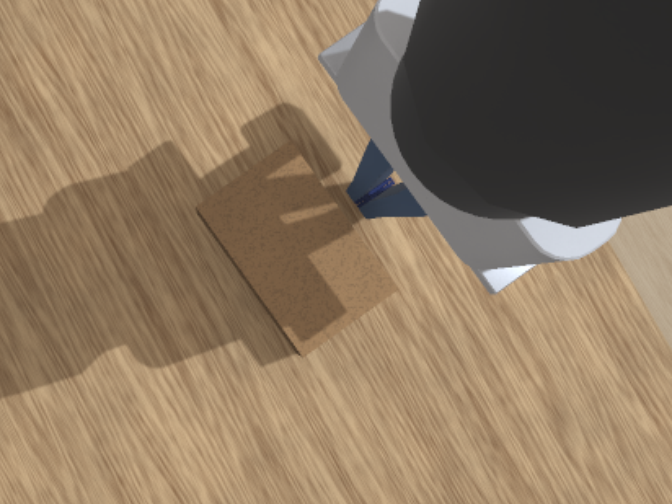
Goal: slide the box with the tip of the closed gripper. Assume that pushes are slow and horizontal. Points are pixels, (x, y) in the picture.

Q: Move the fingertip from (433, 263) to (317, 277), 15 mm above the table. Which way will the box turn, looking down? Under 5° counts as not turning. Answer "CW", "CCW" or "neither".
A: CW

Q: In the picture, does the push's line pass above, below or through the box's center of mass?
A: Below it

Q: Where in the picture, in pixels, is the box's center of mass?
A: (293, 249)
